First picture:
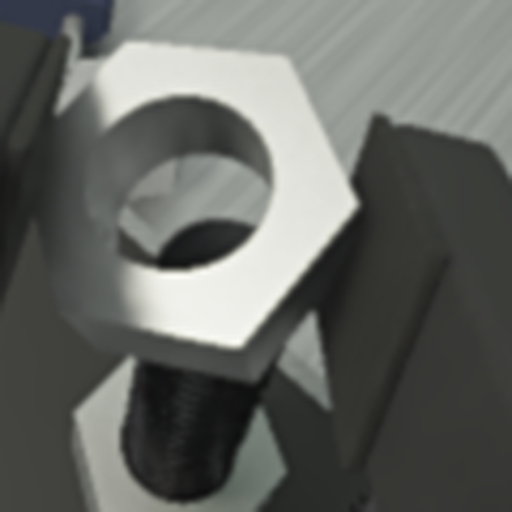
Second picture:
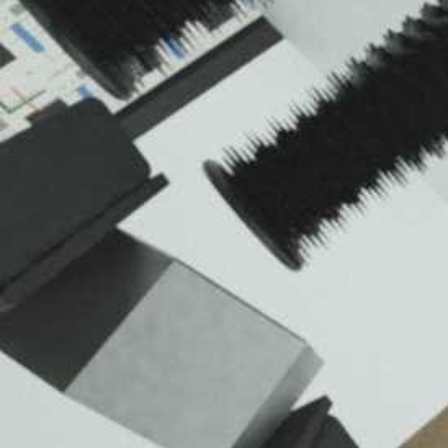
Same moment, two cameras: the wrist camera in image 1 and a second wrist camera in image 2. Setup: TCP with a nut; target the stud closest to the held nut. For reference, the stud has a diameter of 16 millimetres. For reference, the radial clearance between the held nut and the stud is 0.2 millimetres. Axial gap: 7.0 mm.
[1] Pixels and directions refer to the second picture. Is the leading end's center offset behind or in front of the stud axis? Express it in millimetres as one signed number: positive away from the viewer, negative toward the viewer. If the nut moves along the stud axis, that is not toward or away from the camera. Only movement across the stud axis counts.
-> 1.2
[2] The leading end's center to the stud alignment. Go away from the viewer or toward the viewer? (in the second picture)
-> Toward
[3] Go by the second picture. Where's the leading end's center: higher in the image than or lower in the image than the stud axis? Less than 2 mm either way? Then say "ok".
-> Lower
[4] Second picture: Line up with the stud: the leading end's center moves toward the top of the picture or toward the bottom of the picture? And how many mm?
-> Up, 3.6 mm
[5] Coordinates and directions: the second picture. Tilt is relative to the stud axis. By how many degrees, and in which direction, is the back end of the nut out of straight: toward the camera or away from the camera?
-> 11°, toward the camera
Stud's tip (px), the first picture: (227, 280)
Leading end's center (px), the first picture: (199, 232)
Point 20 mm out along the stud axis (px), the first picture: (260, 170)
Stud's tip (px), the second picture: (248, 219)
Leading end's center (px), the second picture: (212, 290)
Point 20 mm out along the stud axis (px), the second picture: (68, 354)
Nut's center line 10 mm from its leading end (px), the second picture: (143, 377)
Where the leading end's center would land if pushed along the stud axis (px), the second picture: (271, 245)
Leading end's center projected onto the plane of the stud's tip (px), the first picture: (191, 267)
